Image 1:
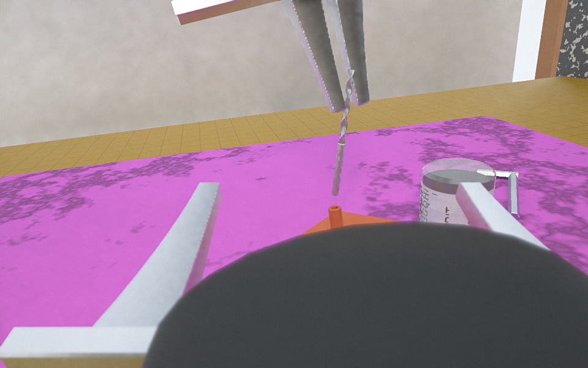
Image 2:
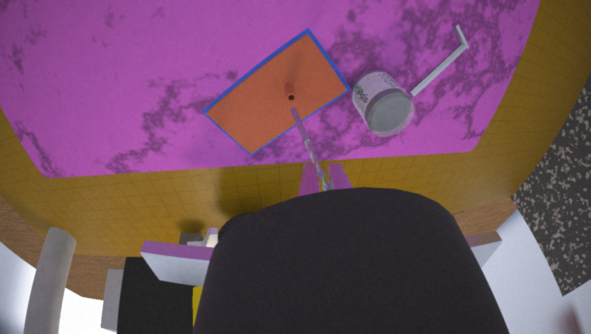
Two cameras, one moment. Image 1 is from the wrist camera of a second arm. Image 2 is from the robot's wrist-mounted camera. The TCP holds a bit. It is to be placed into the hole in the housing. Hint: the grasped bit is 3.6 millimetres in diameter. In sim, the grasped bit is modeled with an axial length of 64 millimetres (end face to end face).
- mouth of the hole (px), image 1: (334, 207)
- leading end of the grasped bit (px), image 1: (334, 194)
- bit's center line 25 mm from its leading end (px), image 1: (340, 150)
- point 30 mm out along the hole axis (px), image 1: (327, 153)
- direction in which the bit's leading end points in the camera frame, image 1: [-0.07, 0.89, 0.45]
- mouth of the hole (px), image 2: (291, 97)
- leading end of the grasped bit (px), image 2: (292, 109)
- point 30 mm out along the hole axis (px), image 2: (296, 122)
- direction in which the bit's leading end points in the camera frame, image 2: [-0.27, -0.76, 0.59]
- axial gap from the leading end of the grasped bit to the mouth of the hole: 9 mm
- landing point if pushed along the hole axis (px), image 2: (291, 102)
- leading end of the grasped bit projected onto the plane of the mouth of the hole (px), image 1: (336, 209)
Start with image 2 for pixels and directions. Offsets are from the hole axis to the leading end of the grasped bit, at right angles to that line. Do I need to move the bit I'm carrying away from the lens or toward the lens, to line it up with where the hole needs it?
I need to move it toward the lens.
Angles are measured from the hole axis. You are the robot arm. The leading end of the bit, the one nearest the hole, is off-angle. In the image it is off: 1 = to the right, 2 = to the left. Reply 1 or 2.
2
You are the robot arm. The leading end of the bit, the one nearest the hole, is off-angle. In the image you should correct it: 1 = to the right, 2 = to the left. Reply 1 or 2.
1
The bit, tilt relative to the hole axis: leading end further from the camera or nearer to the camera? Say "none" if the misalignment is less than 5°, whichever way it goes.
nearer
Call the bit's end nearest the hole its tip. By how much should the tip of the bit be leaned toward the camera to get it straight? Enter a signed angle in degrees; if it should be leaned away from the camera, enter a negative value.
-13°
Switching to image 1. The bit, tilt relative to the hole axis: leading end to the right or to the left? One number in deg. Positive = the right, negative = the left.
-13
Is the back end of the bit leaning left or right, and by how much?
Right, 13°
